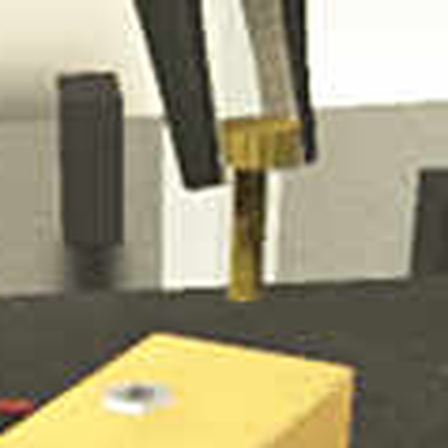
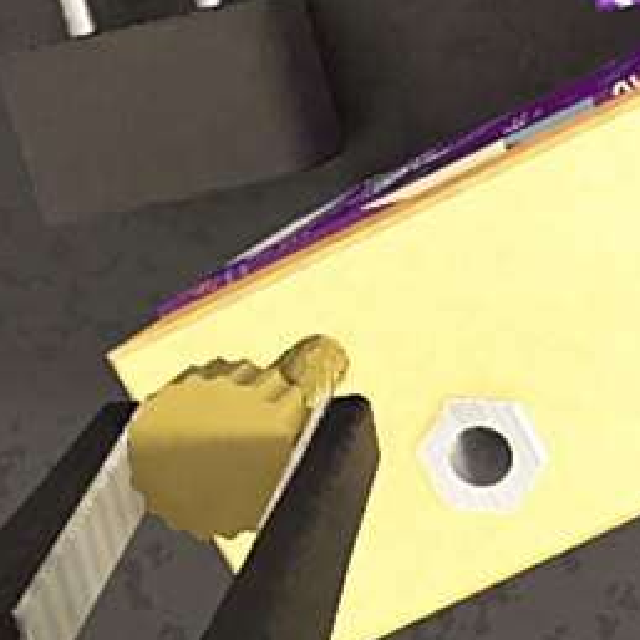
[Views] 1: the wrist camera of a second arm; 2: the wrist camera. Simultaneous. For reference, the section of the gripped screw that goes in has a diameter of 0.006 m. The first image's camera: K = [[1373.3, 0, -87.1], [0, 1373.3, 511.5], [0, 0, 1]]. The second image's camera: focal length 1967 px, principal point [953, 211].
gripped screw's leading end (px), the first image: [245, 296]
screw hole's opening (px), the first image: [138, 393]
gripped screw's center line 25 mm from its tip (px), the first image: [252, 142]
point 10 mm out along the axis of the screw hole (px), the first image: [138, 341]
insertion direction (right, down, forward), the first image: [0.07, 0.88, 0.46]
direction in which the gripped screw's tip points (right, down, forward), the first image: [0.07, 0.89, 0.44]
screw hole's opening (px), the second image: [481, 456]
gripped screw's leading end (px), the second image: [320, 362]
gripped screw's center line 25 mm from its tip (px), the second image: [225, 447]
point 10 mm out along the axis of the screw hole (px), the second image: [459, 487]
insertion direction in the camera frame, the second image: [-0.01, -0.19, 0.98]
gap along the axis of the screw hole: 2.05 cm
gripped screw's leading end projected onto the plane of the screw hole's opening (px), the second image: [379, 310]
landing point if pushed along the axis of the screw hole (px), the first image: [241, 409]
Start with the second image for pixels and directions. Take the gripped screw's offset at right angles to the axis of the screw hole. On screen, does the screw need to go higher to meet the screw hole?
No
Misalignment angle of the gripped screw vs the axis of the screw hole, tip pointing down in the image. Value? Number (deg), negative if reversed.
-1
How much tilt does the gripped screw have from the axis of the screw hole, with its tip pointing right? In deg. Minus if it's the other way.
1
